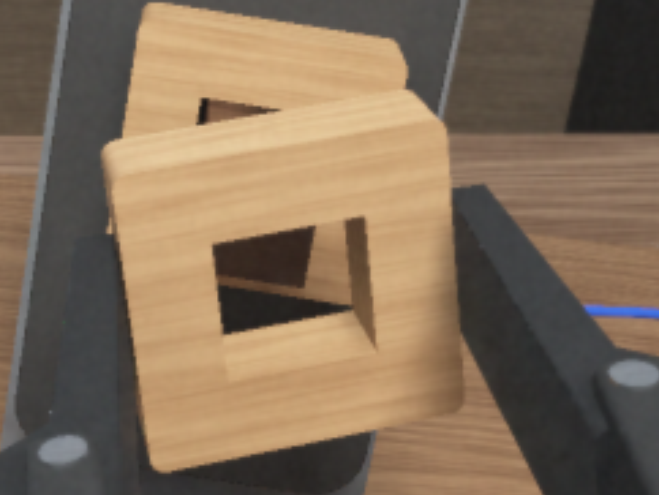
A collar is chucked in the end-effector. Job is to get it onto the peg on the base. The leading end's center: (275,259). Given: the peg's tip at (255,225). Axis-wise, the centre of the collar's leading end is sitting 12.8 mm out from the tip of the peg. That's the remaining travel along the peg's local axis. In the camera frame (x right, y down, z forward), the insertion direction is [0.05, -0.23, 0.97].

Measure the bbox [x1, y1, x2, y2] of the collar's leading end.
[98, 86, 437, 425]
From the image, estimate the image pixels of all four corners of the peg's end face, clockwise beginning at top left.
(206,162), (324,180), (303,288), (188,270)
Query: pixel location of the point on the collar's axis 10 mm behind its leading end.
(293,295)
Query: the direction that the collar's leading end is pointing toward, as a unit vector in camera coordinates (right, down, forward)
[-0.15, -0.27, 0.95]
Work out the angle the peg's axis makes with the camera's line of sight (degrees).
23 degrees
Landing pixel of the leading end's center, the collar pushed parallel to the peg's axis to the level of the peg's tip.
(272,221)
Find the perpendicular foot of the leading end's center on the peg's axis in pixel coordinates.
(257,264)
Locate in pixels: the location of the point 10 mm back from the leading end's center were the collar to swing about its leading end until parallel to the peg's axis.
(278,292)
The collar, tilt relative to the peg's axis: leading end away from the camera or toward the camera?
toward
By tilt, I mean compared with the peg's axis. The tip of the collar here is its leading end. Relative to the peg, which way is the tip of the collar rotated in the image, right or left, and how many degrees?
Left, 12 degrees
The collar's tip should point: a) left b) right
b
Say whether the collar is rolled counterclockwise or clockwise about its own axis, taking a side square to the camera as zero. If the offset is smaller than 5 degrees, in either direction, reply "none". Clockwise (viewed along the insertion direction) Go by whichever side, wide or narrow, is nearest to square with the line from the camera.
clockwise
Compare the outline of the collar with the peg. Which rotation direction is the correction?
Clockwise
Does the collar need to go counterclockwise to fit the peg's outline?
No
